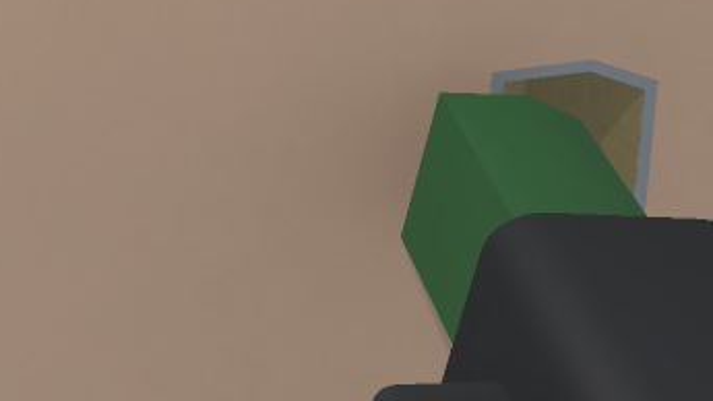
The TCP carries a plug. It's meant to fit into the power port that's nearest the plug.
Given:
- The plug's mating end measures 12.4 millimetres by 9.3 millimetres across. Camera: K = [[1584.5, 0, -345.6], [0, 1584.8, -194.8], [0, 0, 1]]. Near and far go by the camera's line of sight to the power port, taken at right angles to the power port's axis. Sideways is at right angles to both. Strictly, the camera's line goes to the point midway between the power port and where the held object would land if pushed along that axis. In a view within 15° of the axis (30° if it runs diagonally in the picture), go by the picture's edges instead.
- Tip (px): (490, 167)
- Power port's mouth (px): (568, 155)
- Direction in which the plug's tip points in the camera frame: [0.08, -0.46, 0.88]
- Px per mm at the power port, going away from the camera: 12.1
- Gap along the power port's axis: 2.5 mm
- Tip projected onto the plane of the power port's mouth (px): (470, 147)
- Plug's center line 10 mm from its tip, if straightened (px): (579, 254)
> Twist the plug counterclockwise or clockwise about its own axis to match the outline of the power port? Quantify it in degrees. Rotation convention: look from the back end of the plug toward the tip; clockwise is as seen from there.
6° counterclockwise
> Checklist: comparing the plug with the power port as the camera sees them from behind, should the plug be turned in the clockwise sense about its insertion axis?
No
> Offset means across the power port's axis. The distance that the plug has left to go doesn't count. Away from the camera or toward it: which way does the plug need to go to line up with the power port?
away
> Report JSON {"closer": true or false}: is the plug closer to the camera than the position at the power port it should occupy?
{"closer": true}
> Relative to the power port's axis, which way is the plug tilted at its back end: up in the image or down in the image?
Down
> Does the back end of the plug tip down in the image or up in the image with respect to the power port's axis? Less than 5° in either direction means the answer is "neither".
Down
